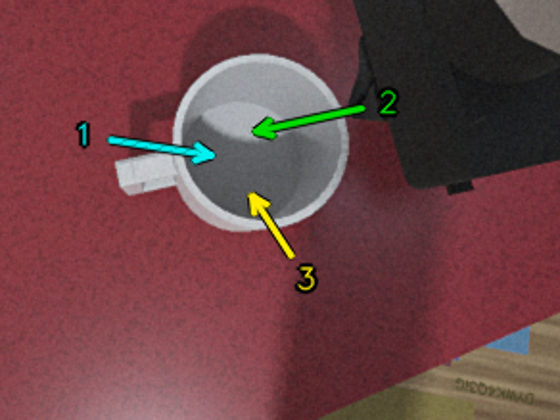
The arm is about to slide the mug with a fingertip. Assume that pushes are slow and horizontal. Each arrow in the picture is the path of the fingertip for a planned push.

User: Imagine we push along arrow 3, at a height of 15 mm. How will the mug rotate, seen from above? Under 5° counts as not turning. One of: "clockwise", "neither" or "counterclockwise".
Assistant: neither

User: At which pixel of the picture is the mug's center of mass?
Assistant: [236, 156]

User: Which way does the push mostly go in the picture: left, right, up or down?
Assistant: up
